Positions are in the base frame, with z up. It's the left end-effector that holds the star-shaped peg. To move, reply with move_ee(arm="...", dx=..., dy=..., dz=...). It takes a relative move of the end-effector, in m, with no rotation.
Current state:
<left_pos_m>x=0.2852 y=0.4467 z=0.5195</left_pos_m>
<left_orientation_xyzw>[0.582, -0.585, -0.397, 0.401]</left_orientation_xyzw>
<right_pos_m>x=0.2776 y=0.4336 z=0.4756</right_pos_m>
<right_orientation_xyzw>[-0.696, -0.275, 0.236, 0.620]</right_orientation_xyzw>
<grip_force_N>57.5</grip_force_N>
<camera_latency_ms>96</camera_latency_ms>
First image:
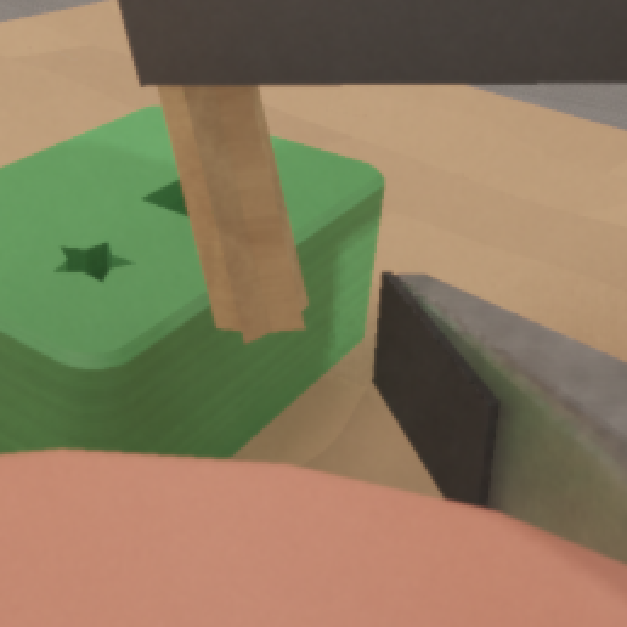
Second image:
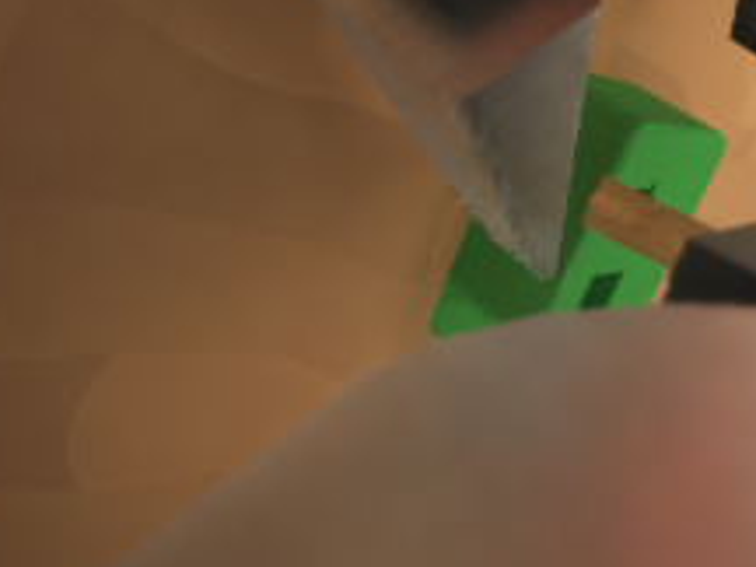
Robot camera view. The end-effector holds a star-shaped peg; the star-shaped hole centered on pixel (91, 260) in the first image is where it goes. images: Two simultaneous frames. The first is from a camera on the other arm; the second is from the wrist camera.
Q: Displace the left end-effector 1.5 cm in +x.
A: move_ee(arm="left", dx=0.0150, dy=0.0000, dz=0.0000)
